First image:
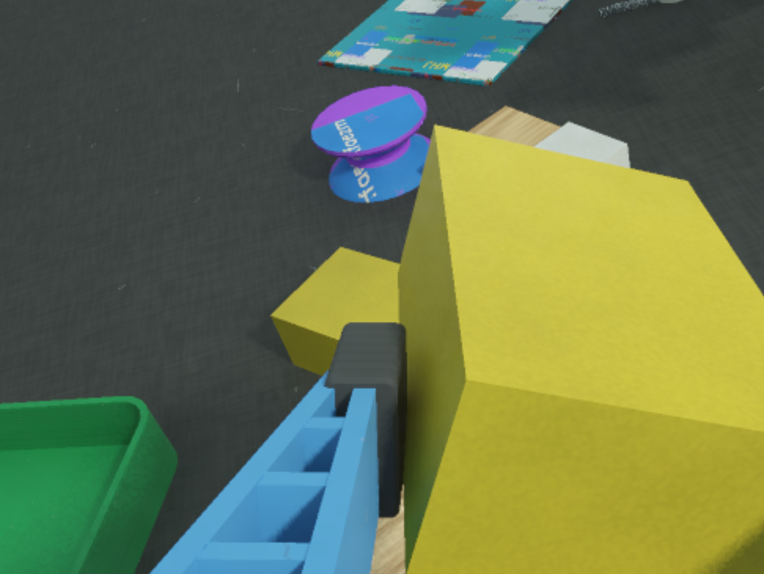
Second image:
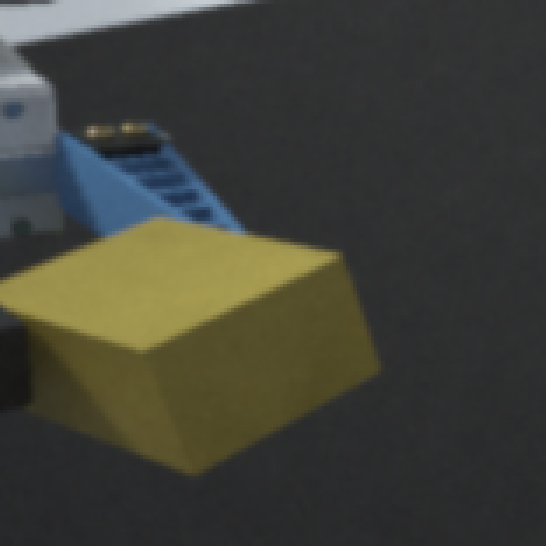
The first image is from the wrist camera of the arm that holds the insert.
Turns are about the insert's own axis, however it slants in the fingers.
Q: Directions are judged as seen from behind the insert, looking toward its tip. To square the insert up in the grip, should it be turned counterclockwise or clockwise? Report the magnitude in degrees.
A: 14 deg counterclockwise
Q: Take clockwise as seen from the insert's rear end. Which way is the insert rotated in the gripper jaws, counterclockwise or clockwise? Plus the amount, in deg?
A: 14 deg clockwise
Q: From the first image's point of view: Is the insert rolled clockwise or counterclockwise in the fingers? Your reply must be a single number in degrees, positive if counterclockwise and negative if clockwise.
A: -14
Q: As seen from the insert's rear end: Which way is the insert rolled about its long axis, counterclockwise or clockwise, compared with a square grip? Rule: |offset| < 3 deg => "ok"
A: clockwise
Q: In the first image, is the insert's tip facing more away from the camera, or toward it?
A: away
